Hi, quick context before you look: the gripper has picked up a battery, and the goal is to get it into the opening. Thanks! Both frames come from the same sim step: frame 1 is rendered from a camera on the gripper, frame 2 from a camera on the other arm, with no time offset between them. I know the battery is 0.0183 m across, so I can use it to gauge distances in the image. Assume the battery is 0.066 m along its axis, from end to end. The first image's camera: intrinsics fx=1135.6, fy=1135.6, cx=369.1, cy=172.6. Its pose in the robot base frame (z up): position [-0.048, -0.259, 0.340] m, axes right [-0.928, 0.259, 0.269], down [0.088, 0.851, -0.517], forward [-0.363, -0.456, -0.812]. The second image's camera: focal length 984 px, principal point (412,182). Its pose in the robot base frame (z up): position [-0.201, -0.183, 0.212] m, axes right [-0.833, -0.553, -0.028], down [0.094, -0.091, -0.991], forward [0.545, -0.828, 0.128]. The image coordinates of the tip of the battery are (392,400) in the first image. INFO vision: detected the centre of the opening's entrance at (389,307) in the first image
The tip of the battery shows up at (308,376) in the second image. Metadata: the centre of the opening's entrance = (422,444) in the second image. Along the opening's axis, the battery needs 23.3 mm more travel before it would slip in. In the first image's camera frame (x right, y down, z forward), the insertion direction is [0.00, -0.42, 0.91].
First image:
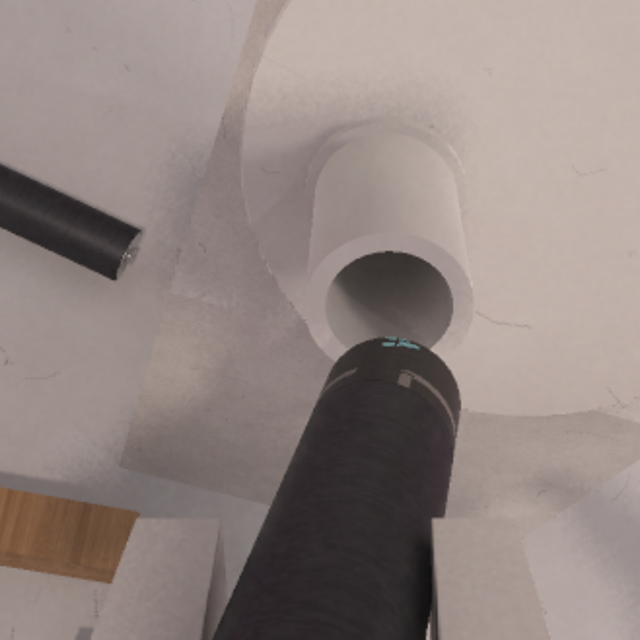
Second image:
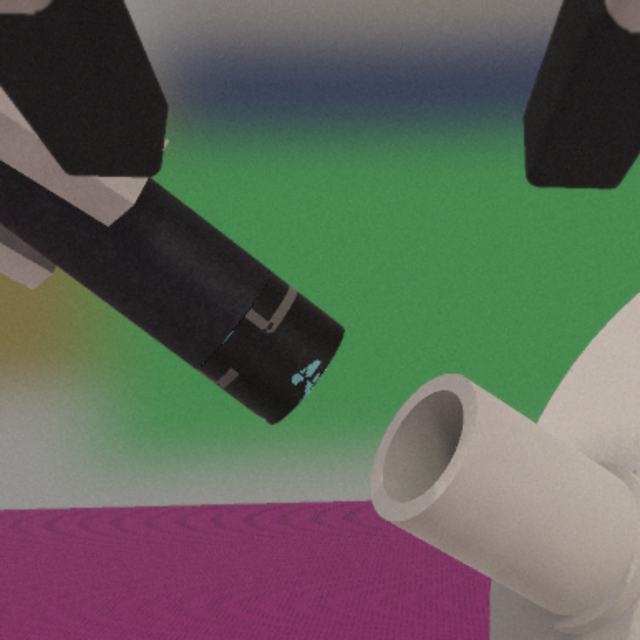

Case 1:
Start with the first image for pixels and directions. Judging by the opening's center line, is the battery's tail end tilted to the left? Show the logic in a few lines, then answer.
Tip at (392,400)
30 mm back along its center line: (357,519)
If it were straight, that would be at (397,566)
The difference has a component of 37.9 px to the left
At about 9.23 px/mm, that's 37.9 / 9.23 = 4.1 mm
Its tail end leans asin(4.1 / 30) = 8° that way, so its tip points to the right
Answer: yes
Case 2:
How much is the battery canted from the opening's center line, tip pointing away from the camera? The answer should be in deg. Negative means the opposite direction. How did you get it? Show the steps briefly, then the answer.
Tip at (392,400)
30 mm back along its center line: (357,519)
If it were straight, that would be at (397,566)
The difference has a component of 42.3 px nearer to the camera
At about 7.11 px/mm, that's 42.3 / 7.11 = 5.9 mm
Its tail end leans asin(5.9 / 30) = 11° that way, so its tip points further from the camera
Answer: 11
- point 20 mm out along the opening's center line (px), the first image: (391,385)
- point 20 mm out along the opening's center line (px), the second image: (325,386)
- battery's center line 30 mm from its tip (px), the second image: (150,255)
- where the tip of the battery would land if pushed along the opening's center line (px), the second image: (422,444)
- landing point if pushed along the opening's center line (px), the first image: (389,307)
